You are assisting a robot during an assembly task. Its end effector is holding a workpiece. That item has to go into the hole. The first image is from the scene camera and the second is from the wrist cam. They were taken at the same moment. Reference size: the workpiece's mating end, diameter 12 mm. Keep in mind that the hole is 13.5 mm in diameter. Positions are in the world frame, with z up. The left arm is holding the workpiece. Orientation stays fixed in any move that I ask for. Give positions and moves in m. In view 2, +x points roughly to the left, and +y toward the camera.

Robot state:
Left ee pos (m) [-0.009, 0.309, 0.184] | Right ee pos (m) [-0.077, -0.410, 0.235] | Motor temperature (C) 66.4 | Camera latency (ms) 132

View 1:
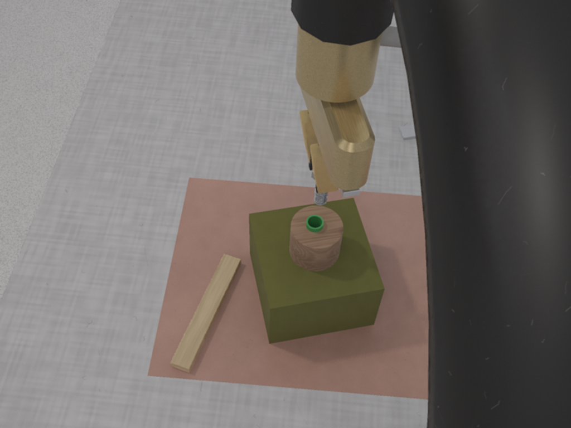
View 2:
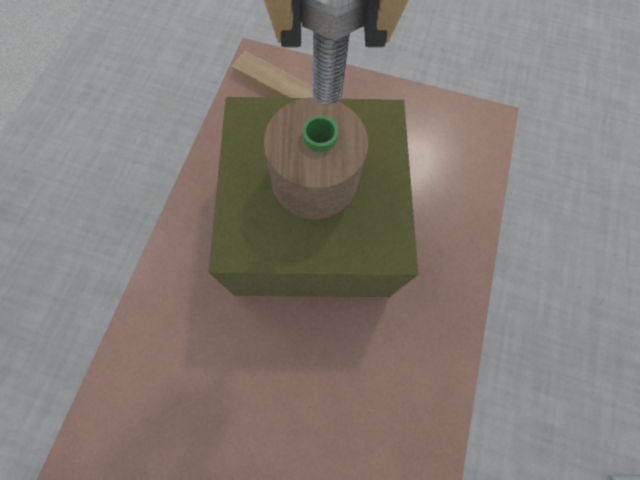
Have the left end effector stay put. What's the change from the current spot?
[0.000, 0.000, 0.000]
